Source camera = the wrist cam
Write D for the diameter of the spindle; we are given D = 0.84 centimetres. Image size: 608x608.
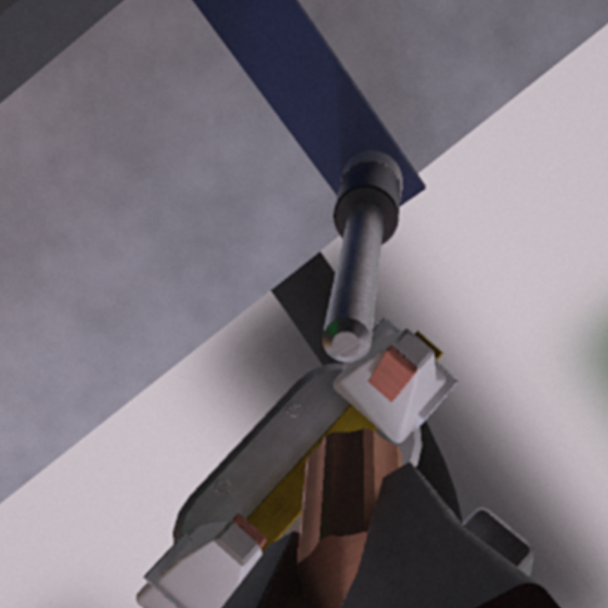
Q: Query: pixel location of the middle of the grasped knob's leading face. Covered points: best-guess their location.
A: (355, 469)
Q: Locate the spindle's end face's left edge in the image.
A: (332, 342)
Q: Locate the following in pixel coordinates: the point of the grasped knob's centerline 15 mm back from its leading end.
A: (355, 533)
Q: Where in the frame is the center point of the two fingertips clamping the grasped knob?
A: (357, 523)
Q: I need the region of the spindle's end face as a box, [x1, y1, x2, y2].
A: [332, 332, 360, 357]
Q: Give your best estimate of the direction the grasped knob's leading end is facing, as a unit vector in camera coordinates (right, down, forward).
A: [0.00, -0.51, 0.86]
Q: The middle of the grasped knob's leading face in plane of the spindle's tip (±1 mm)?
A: No
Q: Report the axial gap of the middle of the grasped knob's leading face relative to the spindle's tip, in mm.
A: 29.5
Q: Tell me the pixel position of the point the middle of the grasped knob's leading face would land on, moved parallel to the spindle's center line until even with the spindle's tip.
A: (366, 374)
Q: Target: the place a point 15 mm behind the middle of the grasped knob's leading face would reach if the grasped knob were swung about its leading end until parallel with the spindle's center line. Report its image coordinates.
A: (349, 532)
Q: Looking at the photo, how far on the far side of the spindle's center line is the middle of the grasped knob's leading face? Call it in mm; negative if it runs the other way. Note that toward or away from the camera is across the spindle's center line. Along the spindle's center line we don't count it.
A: 5.2
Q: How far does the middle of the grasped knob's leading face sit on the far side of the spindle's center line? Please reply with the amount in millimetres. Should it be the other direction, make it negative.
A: 5.2
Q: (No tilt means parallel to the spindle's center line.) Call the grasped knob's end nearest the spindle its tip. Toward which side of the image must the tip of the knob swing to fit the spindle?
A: Right
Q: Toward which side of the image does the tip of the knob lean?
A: Left
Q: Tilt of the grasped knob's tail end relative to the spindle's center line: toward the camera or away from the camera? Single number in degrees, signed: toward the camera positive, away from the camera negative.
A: 0
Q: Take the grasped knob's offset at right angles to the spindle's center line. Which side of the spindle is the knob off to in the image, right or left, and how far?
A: Right, 4.0 mm
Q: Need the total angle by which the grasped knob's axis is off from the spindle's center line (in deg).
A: 3
